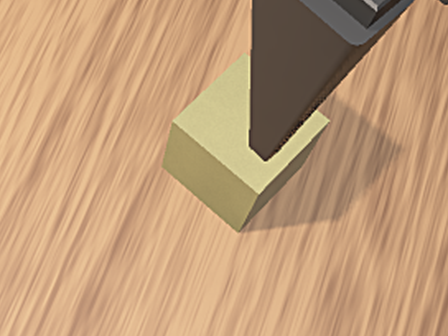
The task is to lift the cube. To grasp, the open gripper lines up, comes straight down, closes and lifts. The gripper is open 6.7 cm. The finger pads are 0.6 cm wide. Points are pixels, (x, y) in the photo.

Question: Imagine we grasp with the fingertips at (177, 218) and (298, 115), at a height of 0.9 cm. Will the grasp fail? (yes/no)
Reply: no
